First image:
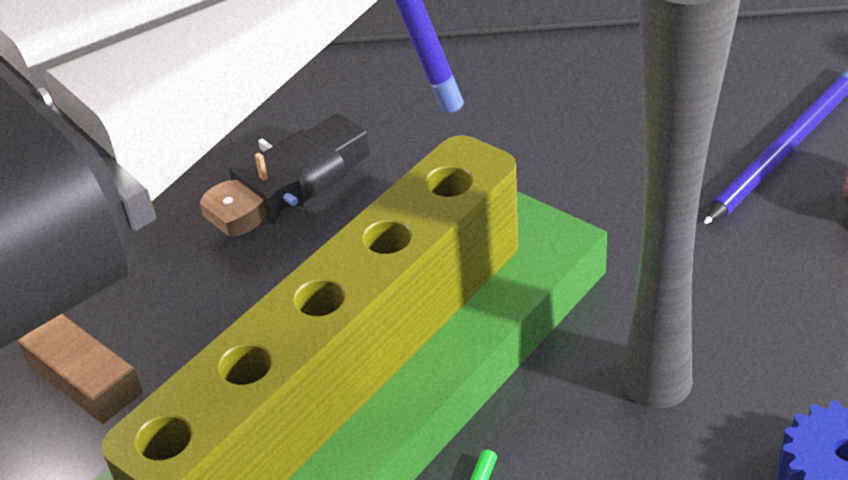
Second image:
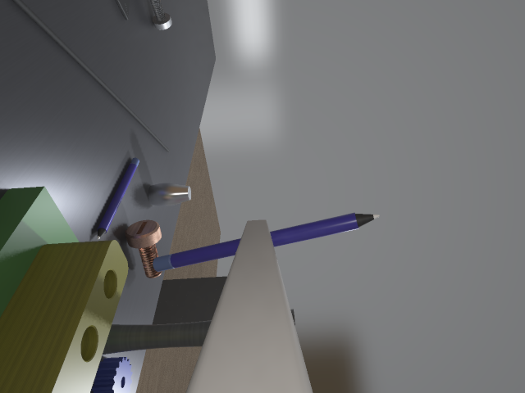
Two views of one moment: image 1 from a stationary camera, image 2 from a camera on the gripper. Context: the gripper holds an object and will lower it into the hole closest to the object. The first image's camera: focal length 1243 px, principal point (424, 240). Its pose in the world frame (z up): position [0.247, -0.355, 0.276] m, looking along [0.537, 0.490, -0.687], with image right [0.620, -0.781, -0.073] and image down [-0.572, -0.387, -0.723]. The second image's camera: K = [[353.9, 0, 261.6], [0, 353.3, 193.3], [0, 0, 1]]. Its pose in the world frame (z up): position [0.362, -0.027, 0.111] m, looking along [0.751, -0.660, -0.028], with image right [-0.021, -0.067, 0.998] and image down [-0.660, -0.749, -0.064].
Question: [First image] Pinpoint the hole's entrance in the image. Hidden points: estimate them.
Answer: (449, 180)

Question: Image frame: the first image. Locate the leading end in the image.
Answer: (453, 108)

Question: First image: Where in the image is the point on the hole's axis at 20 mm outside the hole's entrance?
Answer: (445, 129)

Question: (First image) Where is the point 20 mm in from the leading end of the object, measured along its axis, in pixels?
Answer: (429, 51)

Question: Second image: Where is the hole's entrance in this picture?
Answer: (110, 284)

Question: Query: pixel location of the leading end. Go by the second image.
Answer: (155, 264)

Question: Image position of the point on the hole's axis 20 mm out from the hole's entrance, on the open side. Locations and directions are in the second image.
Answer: (151, 281)

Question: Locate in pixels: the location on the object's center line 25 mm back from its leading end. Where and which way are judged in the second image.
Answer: (199, 255)

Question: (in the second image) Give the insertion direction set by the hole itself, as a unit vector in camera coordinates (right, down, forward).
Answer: [-1.00, 0.06, 0.03]

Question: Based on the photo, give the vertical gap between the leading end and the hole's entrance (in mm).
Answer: 21

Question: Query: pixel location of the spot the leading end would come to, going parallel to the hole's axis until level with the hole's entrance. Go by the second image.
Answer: (113, 267)

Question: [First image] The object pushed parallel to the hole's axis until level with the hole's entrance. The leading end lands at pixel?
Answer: (457, 163)

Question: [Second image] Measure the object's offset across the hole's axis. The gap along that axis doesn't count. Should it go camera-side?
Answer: Yes.

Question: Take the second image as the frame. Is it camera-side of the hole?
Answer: No.

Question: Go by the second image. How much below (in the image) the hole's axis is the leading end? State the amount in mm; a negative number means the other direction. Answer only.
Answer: -8

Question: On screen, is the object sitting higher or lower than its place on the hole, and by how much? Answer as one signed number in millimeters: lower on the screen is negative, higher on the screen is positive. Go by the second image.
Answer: +8 mm

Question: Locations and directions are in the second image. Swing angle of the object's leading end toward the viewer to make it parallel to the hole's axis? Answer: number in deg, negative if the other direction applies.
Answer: 17

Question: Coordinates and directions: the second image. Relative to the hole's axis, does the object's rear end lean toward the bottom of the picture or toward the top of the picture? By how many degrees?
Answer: 7° up
